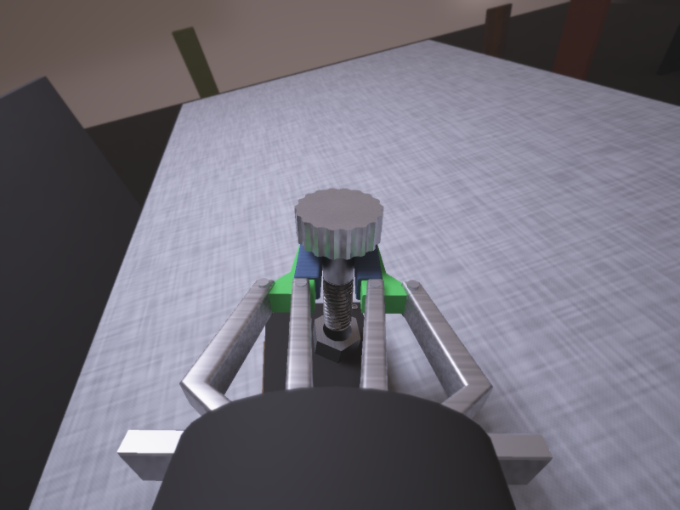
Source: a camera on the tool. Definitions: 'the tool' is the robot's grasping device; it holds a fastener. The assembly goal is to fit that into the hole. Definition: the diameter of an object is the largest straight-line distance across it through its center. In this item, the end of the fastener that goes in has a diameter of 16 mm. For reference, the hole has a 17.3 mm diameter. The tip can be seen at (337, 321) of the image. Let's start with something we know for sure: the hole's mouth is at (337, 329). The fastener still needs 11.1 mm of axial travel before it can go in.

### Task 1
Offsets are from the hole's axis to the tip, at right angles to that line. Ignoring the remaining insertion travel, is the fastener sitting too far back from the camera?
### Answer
No.

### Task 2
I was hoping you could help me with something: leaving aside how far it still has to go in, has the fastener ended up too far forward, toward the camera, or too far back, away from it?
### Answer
forward

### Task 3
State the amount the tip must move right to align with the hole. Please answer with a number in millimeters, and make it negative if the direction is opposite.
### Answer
+0.9

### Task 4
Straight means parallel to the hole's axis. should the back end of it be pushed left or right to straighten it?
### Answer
right

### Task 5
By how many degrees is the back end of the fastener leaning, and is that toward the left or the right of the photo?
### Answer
8°, toward the left.

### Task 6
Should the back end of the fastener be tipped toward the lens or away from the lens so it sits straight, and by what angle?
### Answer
Toward the lens, 3°
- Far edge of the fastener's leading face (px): (339, 311)
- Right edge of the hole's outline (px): (351, 332)
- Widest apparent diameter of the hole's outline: 29 px
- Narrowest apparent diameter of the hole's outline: 24 px
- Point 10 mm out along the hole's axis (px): (339, 318)
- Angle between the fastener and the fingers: 90°
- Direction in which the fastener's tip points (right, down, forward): [-0.01, 0.80, 0.59]
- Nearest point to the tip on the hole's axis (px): (340, 317)
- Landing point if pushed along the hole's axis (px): (335, 332)
